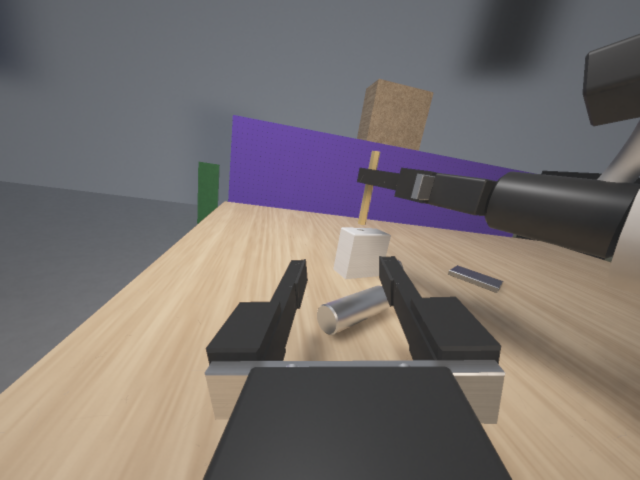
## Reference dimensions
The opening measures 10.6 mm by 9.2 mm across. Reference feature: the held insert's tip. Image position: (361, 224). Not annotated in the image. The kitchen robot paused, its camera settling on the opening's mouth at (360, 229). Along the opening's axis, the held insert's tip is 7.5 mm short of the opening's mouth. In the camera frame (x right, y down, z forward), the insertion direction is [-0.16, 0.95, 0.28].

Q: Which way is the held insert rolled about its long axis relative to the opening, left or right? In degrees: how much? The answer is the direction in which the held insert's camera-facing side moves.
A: Can't tell exactly from this view: somewhere between 19° left and 38° right. I'd look again from closer, or from another side.
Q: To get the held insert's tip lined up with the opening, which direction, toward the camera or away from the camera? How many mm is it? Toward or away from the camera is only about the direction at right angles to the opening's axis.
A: Unclear from this view: somewhere between 16 mm toward and 8 mm away. I'd look again from closer, or from another side.
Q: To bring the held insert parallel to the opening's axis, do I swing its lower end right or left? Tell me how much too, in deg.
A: 1° left
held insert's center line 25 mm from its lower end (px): (365, 204)
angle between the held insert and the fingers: 91°
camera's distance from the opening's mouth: 32.2 cm
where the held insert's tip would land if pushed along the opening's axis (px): (360, 229)
